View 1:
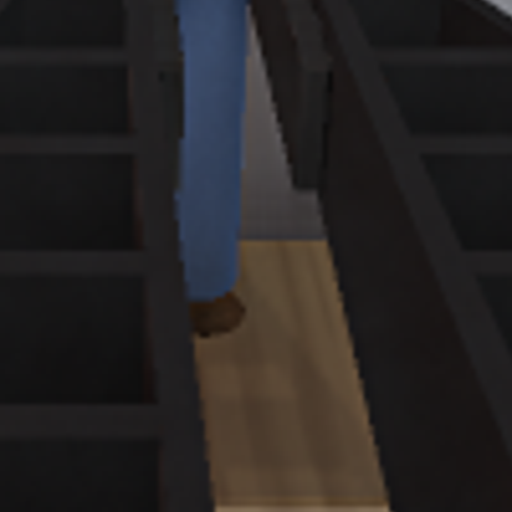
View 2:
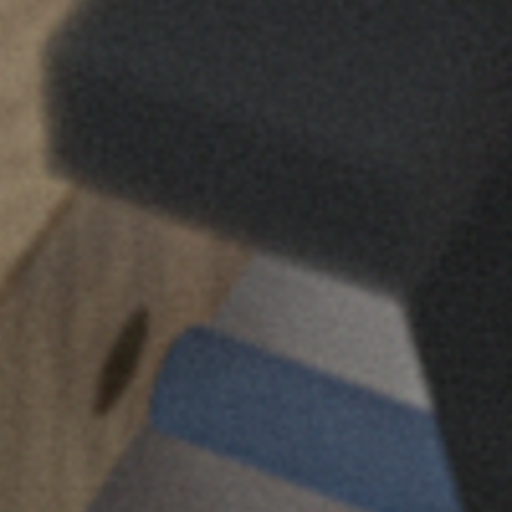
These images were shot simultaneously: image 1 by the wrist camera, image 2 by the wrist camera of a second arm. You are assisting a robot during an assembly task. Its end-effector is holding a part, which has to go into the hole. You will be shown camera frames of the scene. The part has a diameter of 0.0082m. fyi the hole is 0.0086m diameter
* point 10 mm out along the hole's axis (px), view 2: (247, 415)
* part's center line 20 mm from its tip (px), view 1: (200, 98)
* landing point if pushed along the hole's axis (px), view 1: (193, 309)
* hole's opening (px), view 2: (121, 362)
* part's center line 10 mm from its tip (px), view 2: (299, 423)
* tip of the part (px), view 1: (194, 277)
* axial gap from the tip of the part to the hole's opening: 3.7 mm
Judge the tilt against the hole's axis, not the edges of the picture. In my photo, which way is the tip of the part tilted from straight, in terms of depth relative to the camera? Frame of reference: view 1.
Away from the camera
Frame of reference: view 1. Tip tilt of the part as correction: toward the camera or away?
As correction, the tip should be tilted 3° toward the camera.
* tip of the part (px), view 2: (172, 374)
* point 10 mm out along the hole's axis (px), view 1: (203, 220)
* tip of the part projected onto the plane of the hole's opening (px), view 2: (126, 355)
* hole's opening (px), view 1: (201, 308)
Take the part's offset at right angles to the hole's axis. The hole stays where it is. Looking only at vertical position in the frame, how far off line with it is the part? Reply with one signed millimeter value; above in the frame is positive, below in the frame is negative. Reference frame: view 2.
+0.6 mm
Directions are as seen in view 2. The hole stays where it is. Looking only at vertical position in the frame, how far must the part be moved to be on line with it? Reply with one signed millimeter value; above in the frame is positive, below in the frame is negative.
-0.6 mm
